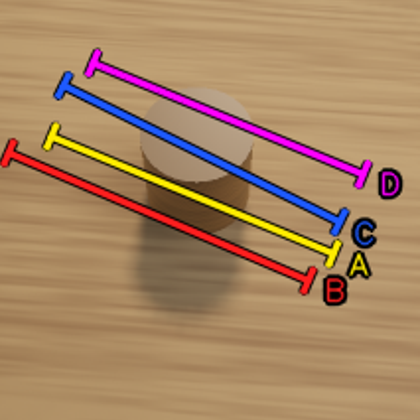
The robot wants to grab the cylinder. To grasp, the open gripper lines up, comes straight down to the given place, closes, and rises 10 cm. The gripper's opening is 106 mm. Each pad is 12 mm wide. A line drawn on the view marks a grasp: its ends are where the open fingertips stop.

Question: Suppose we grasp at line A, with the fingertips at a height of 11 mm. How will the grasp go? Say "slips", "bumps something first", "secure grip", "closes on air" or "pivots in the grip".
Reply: secure grip
